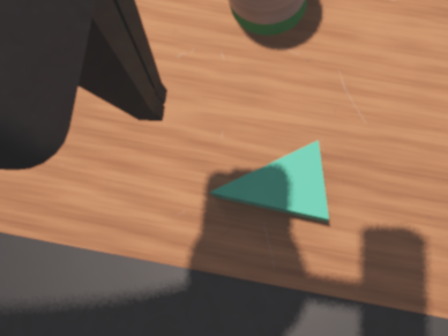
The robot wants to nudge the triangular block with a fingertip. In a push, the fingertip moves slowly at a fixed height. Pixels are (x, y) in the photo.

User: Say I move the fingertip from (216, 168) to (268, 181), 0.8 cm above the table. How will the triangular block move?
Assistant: It slides, and turns counterclockwise by about 20° (seen from above).
